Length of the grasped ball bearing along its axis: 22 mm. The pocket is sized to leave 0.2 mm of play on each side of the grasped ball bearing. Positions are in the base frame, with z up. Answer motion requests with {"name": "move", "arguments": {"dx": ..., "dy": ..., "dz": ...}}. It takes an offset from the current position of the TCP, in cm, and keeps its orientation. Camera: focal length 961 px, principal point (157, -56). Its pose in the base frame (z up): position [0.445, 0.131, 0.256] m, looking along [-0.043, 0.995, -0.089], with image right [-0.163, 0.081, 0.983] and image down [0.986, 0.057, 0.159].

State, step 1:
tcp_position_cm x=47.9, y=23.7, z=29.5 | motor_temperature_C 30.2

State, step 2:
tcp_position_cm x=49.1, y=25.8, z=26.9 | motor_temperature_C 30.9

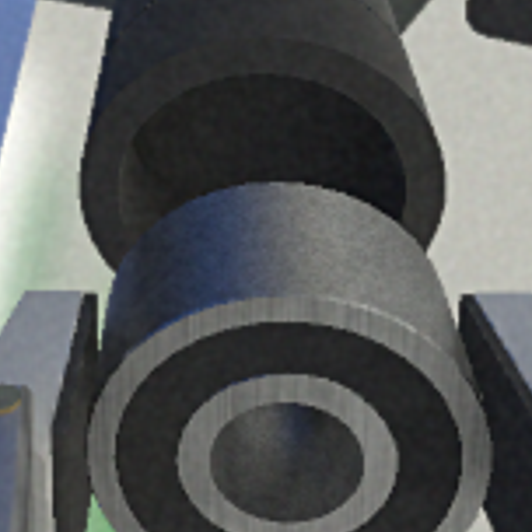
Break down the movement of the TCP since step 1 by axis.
x=1.2, y=2.1, z=-2.6

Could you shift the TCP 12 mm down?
{"name": "move", "arguments": {"dx": 0.0, "dy": 0.0, "dz": -1.2}}
